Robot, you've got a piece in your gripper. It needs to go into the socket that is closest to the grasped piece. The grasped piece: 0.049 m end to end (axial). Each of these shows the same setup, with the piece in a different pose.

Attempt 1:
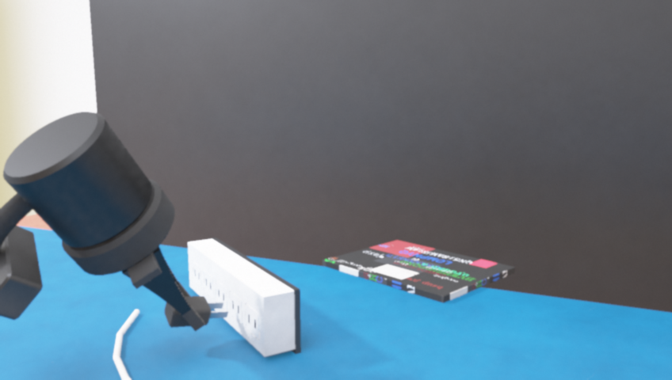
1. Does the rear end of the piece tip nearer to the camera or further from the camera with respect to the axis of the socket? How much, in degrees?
Nearer, 5 degrees

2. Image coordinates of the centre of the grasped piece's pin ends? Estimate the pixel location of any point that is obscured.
(225, 309)

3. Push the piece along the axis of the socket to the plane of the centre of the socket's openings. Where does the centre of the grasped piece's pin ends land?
(235, 307)

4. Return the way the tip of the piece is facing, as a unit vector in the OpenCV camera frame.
[0.83, 0.07, 0.55]

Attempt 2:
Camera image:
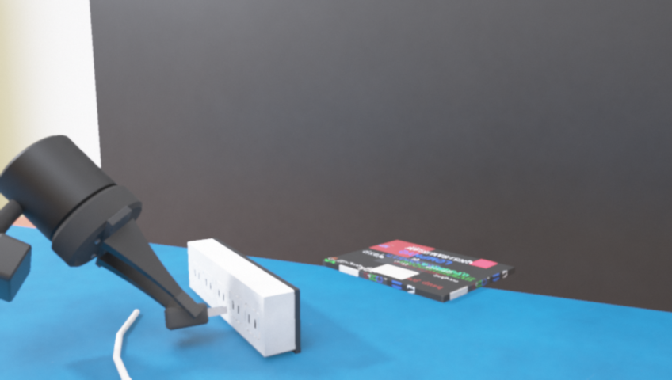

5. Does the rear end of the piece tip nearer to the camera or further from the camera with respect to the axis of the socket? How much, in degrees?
Further, 5 degrees

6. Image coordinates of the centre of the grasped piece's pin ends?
(225, 309)

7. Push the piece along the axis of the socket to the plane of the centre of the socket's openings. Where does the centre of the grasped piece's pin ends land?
(235, 307)

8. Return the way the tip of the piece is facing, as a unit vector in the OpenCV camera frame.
[0.90, -0.08, 0.43]

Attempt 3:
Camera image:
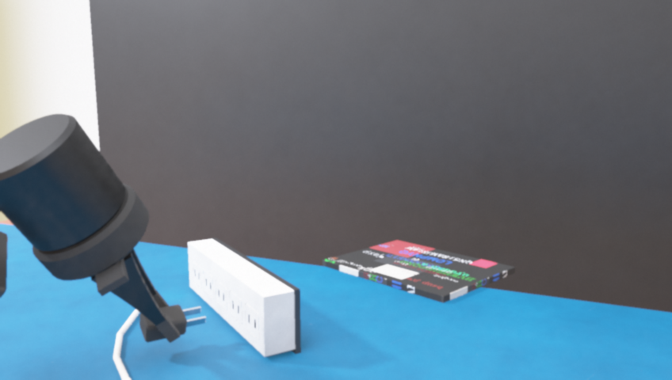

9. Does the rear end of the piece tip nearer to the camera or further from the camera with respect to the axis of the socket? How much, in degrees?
Nearer, 1 degree

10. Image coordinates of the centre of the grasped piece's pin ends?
(203, 314)

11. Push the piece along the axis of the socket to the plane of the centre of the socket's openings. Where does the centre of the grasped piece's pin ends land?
(236, 307)

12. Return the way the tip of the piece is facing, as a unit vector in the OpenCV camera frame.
[0.85, -0.09, 0.52]

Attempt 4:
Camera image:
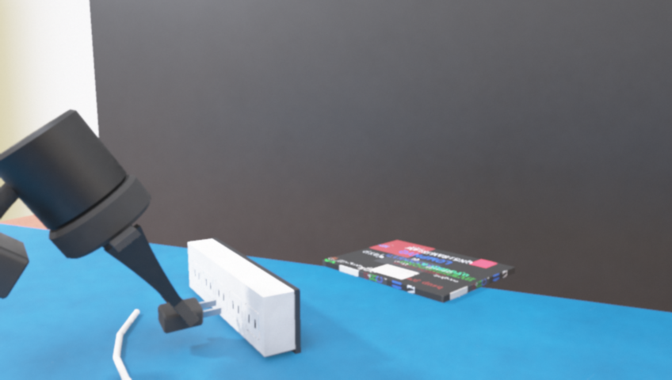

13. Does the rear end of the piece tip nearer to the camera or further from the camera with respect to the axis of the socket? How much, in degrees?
Further, 1 degree

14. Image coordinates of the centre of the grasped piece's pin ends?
(218, 306)

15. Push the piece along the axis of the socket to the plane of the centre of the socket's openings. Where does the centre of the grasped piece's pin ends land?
(233, 303)

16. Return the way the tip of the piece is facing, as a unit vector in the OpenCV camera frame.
[0.85, -0.11, 0.51]

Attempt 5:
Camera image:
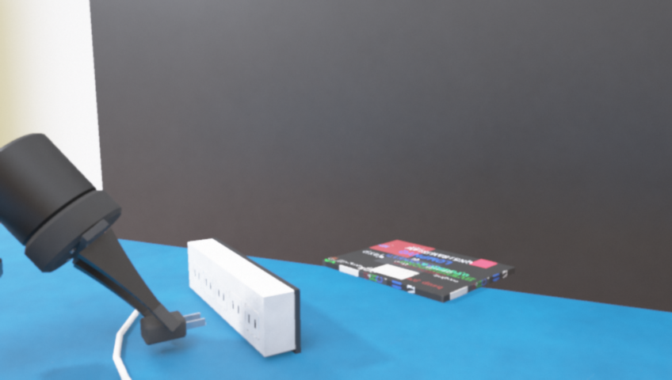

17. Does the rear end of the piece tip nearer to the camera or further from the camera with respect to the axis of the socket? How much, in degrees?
0 degrees

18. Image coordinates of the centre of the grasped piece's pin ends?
(202, 318)

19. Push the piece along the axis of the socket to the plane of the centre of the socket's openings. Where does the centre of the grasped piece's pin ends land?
(234, 312)

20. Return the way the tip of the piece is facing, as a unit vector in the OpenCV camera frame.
[0.85, -0.09, 0.51]

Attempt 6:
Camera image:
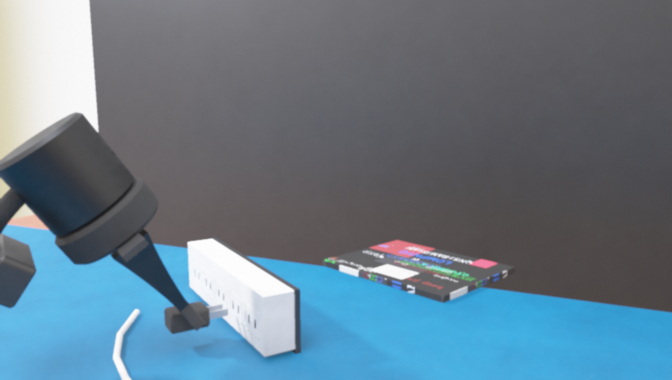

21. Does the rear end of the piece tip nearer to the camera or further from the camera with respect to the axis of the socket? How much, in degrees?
0 degrees

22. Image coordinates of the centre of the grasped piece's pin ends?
(225, 309)

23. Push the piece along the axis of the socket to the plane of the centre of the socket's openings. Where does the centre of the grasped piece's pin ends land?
(235, 307)

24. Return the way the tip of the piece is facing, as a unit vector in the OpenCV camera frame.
[0.86, -0.08, 0.51]
